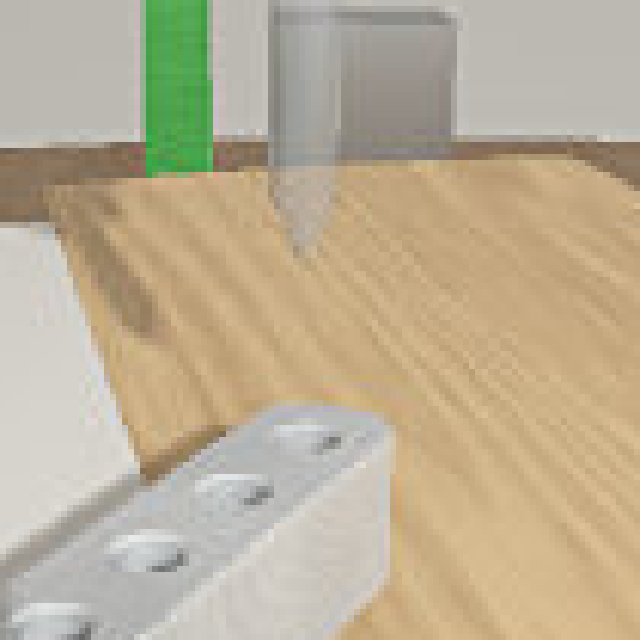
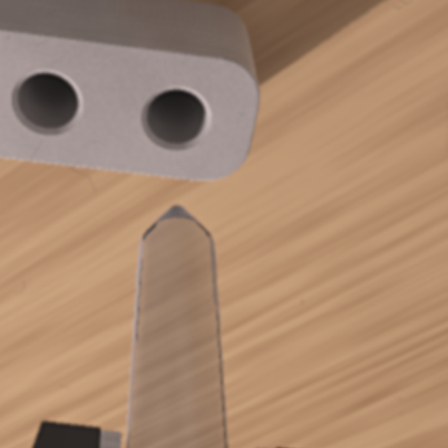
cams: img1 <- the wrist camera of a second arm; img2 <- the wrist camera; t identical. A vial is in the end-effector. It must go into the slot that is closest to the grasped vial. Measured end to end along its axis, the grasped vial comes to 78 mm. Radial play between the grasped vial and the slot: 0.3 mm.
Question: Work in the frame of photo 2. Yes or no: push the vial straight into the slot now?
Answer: Yes. It's lined up and straight, so push it straight in.
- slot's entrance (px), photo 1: (305, 437)
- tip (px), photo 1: (304, 256)
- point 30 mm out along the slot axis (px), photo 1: (305, 303)
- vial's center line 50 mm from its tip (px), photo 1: (307, 12)
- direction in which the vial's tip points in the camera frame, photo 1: [-0.04, 0.86, 0.50]
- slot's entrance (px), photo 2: (176, 119)
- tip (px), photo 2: (177, 212)
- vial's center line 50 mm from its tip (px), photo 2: (176, 407)
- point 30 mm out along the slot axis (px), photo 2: (176, 185)
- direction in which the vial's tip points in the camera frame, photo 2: [-0.01, -0.58, 0.81]
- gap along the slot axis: 40 mm
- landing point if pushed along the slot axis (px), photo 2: (177, 118)
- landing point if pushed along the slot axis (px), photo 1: (305, 436)
